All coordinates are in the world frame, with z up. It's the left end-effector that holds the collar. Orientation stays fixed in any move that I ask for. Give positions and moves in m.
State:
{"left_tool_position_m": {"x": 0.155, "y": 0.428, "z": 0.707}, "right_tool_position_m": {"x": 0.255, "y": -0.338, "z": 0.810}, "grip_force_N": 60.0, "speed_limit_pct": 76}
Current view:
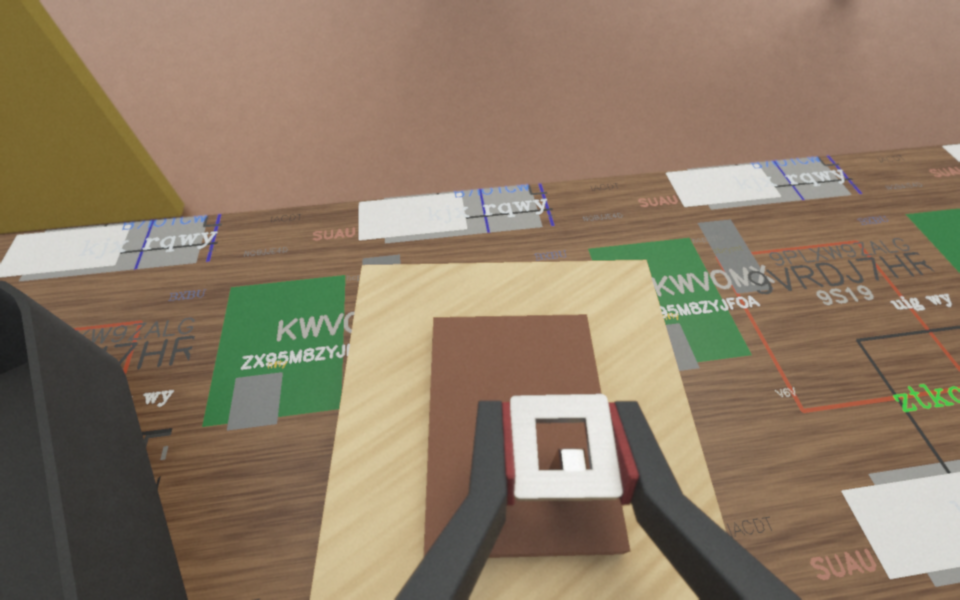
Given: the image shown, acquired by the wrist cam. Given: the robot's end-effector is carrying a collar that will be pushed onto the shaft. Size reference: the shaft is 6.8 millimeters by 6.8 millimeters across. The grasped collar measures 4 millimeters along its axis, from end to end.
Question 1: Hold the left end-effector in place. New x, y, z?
{"x": 0.155, "y": 0.428, "z": 0.707}

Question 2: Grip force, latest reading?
60.0 N
